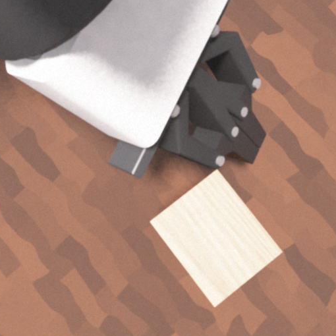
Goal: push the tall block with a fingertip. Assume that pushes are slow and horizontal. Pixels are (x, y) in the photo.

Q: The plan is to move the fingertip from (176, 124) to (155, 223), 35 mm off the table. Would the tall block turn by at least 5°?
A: Yes
